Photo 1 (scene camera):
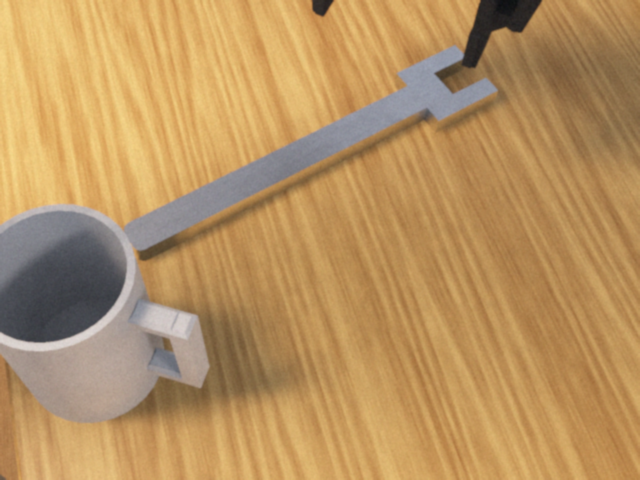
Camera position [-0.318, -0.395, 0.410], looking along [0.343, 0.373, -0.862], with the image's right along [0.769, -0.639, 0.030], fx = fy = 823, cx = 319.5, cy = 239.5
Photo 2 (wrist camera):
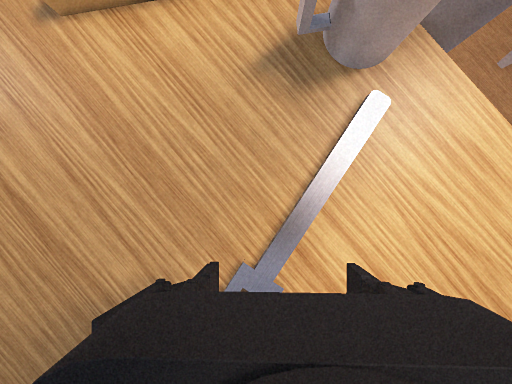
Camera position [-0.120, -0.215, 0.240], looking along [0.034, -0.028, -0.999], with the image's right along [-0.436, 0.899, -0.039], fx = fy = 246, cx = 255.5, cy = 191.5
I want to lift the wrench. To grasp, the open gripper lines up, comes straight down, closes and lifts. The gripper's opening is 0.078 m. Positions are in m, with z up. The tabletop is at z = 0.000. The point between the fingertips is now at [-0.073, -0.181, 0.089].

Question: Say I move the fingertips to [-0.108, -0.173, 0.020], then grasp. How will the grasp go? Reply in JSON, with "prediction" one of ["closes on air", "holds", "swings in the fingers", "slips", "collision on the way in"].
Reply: {"prediction": "closes on air"}
